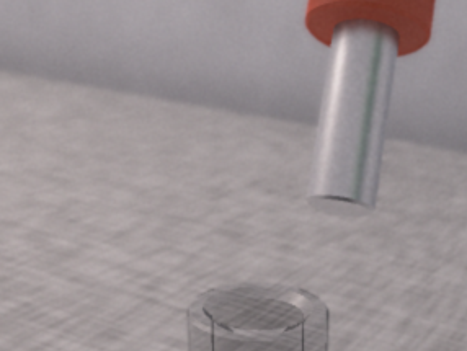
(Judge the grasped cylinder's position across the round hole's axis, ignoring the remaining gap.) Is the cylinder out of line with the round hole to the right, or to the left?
right
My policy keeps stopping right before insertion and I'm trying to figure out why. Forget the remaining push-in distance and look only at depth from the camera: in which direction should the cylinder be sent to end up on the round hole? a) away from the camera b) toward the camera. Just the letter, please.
b
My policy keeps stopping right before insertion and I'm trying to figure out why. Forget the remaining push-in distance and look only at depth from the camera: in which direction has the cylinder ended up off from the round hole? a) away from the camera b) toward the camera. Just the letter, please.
a
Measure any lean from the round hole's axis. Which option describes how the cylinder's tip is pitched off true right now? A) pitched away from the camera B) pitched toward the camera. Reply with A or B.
B
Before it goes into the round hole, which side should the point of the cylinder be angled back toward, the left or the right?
It should be angled back toward the right.
